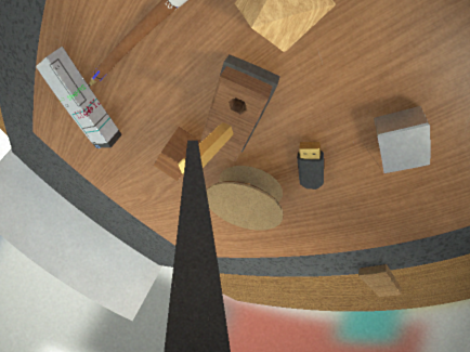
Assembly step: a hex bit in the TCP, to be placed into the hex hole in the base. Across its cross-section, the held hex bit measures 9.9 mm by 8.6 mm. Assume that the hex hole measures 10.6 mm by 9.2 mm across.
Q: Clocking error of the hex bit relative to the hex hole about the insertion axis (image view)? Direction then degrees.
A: CCW 9 deg
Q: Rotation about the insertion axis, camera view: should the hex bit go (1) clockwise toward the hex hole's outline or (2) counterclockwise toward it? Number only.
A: 1
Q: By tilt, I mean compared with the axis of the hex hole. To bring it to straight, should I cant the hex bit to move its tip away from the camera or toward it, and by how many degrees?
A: Tip toward the camera, 8°
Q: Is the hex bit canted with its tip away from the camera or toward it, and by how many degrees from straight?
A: Tip away from the camera, 8°
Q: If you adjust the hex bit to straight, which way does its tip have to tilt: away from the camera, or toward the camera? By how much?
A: Toward the camera, 8 degrees
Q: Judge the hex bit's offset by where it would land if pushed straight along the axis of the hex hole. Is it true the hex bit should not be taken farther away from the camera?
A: Yes
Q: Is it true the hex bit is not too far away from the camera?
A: No
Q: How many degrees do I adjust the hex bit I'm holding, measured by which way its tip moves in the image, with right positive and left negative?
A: -11°
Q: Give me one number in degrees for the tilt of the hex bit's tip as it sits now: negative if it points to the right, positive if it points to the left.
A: -11°
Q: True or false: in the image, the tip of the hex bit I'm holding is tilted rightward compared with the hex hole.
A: True
